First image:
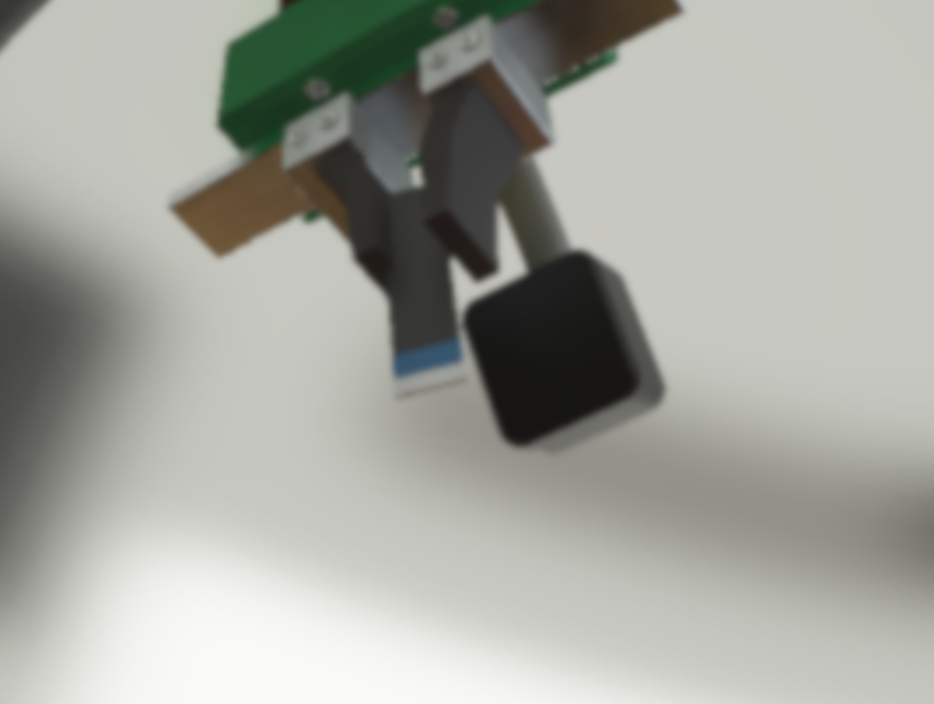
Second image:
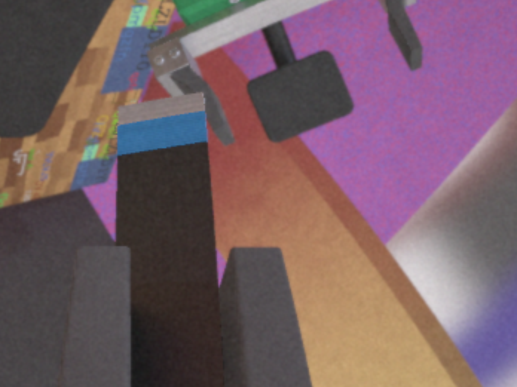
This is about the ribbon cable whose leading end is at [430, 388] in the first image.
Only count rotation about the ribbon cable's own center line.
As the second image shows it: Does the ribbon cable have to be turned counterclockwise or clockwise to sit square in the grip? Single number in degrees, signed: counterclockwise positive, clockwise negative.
-16
